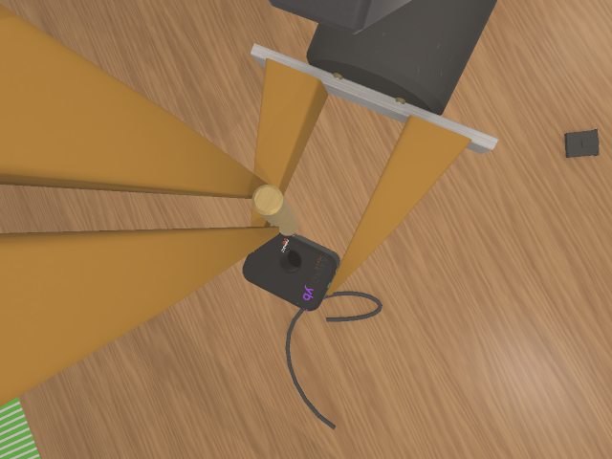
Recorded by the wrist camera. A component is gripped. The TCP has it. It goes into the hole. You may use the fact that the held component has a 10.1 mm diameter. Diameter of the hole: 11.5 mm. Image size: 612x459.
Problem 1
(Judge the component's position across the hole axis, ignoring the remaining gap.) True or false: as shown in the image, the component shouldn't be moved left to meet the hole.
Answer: False
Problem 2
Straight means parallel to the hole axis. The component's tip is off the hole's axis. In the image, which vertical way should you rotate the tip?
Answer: Up
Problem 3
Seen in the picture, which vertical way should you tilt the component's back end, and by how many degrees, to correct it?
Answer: Down, 9.2°
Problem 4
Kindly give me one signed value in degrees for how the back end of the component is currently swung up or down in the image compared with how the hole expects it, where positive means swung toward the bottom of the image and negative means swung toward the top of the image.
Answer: -9.2°
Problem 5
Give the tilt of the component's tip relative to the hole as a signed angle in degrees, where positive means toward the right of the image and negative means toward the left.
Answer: -7.1°
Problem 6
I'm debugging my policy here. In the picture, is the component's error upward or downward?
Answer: Upward
